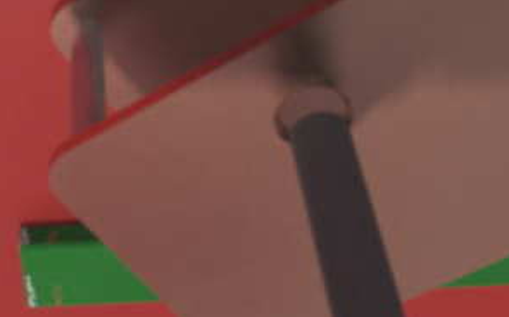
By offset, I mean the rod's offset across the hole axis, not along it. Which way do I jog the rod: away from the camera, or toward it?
toward
